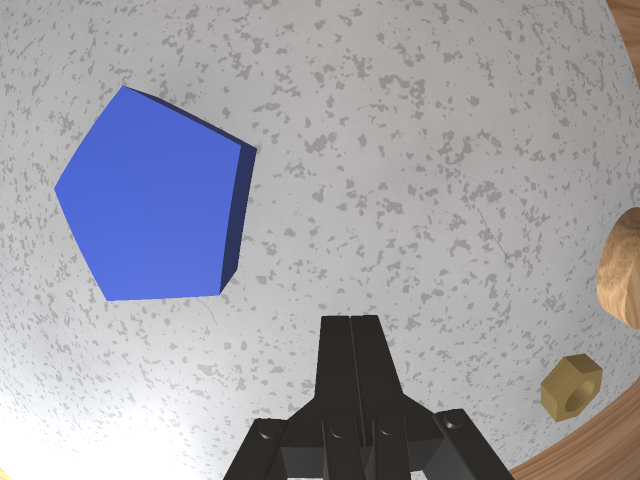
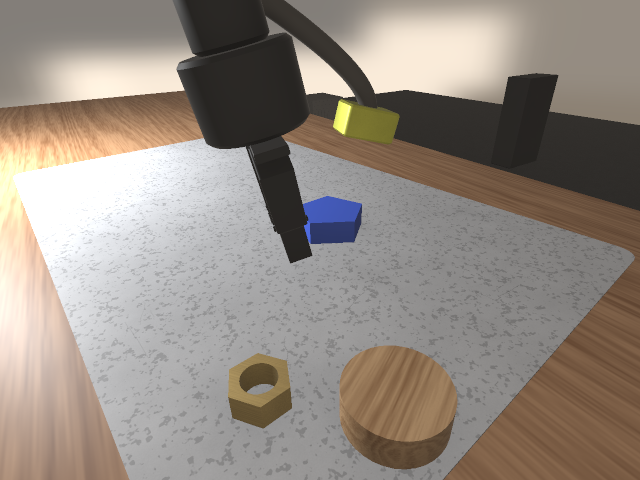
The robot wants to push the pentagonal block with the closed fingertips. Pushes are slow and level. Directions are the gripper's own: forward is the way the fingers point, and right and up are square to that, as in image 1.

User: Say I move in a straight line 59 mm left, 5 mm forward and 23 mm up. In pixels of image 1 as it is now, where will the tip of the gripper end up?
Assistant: (164, 268)

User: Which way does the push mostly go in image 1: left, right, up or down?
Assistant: left

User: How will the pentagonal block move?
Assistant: It slides, and turns clockwise by about 30° (seen from above).

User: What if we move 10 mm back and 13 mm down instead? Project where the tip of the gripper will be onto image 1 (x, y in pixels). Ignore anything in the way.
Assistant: (347, 384)

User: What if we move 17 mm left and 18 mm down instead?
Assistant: (299, 372)
